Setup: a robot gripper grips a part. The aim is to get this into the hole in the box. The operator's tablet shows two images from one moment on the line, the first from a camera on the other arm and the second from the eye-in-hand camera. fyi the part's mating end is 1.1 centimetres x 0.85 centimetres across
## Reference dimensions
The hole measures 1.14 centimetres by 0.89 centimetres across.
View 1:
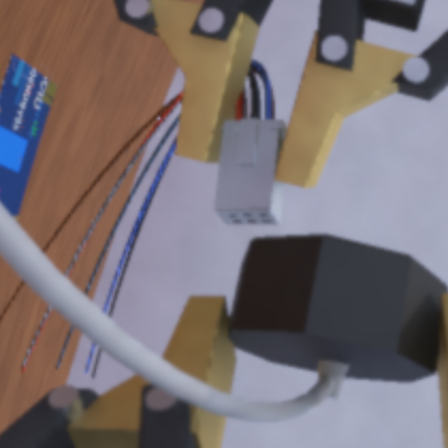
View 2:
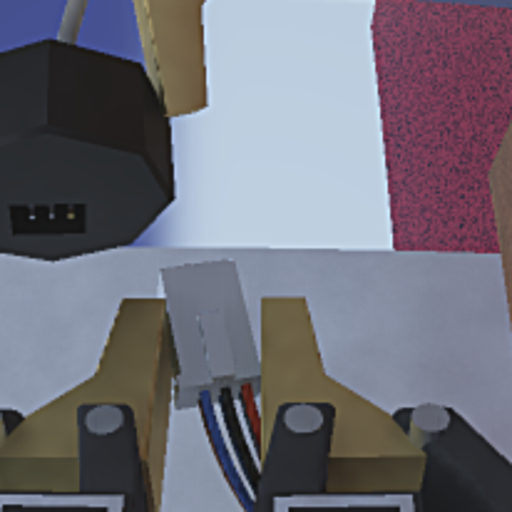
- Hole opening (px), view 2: (48, 219)
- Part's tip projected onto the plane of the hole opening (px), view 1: (236, 265)
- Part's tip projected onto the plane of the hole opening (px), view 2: (190, 221)
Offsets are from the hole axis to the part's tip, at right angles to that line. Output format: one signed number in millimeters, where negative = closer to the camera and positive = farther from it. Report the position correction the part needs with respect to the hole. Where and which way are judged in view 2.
-2.3
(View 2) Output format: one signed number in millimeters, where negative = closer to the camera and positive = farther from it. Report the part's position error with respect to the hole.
2.3
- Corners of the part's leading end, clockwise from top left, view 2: (159, 267), (234, 257), (227, 284), (157, 294)
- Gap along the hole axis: 9.5 mm
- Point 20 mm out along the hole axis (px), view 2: (48, 342)
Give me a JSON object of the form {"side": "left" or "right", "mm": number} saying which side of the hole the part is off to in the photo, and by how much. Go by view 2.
{"side": "right", "mm": 21.7}
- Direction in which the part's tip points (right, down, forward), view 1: [-0.05, 0.98, -0.20]
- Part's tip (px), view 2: (194, 276)
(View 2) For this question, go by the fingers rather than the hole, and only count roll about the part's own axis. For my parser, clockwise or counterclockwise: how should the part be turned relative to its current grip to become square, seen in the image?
counterclockwise
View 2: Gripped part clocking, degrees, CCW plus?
-9°
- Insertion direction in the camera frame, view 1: [-0.17, 0.97, -0.20]
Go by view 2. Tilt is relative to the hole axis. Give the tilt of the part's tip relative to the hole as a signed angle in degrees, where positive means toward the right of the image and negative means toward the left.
-7°
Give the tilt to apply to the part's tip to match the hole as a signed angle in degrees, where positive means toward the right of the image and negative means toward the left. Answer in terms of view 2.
+7°
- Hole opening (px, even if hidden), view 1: (349, 277)
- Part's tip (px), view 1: (247, 218)
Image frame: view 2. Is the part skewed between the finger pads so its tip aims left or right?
Left
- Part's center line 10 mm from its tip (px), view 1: (252, 170)
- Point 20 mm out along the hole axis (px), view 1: (367, 176)
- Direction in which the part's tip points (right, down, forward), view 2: [-0.22, -0.91, 0.34]
